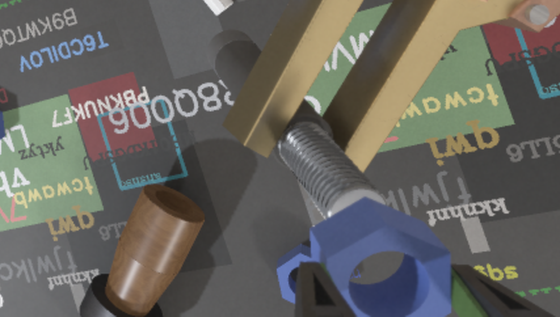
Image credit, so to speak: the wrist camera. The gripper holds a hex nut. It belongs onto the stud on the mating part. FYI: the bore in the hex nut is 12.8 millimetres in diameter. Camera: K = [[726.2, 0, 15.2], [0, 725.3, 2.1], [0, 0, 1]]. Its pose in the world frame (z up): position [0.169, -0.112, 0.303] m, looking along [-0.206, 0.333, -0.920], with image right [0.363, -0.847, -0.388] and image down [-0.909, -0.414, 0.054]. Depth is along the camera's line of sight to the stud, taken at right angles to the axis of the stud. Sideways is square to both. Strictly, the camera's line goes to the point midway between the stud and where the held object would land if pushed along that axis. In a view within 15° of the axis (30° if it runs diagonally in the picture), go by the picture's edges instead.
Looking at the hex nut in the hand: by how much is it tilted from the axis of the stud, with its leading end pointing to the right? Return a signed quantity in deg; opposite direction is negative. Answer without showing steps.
+2
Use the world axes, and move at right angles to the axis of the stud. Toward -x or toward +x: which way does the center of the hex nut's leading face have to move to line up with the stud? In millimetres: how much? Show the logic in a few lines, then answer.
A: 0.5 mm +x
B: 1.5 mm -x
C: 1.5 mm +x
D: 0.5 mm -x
Move to the right ≈ 3.1 mm, along [0.86, -0.48, -0.17]
Move further from the camera ≈ 2.4 mm, along [-0.50, -0.78, -0.37]
x: 3.1 × 0.86 + 2.4 × -0.5 = 1.5 mm
=> C
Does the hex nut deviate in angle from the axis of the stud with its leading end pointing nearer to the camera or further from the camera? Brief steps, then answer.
Leading end at [366, 252]
10 mm back along its center line: [388, 285]
If it were straight, that would be at [393, 287]
The difference has a component of 4.7 px nearer to the camera
At about 5.21 px/mm, that's 4.7 / 5.21 = 0.9 mm
Its rear end leans asin(0.9 / 10) = 5° that way, so its leading end points further from the camera
=> Further
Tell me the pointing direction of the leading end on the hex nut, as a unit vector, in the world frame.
[0.03, 0.32, -0.95]
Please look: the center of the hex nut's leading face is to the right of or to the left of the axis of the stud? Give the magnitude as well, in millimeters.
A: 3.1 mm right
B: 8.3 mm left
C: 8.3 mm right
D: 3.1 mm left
D
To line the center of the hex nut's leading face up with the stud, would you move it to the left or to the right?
Right
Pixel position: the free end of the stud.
[358, 214]
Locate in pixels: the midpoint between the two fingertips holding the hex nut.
[381, 274]
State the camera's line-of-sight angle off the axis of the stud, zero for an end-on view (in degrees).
38 degrees
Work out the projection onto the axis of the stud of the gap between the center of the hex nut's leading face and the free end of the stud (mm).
12.6 mm
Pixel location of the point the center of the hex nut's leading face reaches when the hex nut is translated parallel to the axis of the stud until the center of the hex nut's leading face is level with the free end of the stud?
[338, 214]
